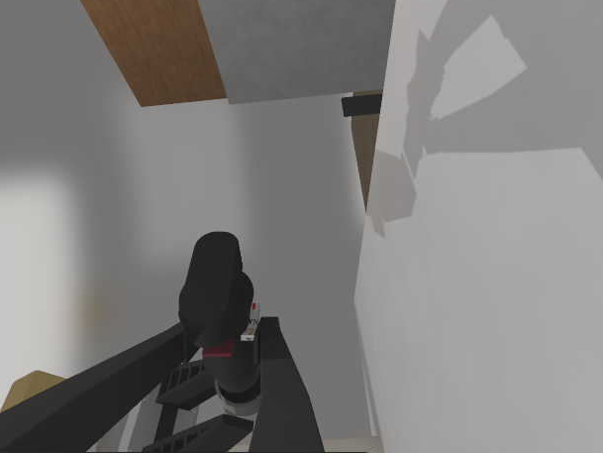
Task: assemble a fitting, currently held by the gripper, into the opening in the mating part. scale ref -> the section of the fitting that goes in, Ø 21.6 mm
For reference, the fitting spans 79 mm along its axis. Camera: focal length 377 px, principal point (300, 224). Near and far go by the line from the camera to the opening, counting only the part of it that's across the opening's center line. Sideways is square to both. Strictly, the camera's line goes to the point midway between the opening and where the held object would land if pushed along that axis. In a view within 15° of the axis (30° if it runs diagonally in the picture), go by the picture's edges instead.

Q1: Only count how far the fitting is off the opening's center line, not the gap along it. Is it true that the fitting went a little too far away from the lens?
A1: Yes
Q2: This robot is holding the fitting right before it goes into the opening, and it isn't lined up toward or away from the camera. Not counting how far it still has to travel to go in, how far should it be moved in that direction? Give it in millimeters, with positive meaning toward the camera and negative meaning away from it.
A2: +2.3 mm
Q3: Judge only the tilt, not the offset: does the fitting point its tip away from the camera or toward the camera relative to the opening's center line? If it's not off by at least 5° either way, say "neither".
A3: neither
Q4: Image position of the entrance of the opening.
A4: (242, 378)
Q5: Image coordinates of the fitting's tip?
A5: (238, 370)
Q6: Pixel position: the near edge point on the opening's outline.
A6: (248, 401)
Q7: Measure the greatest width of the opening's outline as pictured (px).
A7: 49 px
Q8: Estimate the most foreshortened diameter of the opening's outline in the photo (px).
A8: 44 px
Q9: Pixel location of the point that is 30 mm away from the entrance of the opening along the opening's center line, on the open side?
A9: (235, 351)
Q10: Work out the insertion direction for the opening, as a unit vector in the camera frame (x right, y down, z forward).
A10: [-0.01, 0.68, 0.73]
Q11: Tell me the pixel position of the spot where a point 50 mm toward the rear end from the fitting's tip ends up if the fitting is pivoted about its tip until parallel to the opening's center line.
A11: (223, 318)
